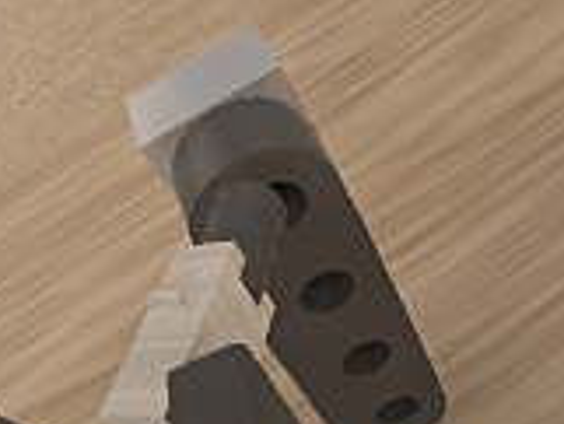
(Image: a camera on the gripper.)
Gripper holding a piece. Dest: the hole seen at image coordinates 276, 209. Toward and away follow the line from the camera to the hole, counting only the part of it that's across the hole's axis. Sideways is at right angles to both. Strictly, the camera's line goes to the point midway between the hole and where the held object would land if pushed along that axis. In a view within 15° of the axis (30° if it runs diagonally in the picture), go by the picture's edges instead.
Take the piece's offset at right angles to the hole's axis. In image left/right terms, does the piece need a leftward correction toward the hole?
No
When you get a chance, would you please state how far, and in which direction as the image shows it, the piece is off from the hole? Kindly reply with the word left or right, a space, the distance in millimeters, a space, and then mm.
left 2.9 mm
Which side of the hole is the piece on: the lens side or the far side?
the lens side
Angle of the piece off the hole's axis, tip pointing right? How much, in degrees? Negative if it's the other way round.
31
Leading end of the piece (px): (253, 206)
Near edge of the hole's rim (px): (266, 185)
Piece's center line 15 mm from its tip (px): (222, 290)
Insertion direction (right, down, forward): [-0.09, -0.58, 0.81]
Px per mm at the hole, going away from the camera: 4.8
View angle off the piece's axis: 48°
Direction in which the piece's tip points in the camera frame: [0.39, -0.69, 0.61]
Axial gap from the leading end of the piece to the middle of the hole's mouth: 9.8 mm
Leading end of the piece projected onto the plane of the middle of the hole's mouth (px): (236, 166)
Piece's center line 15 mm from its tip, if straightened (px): (283, 279)
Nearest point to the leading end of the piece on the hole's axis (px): (294, 249)
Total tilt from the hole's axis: 31°
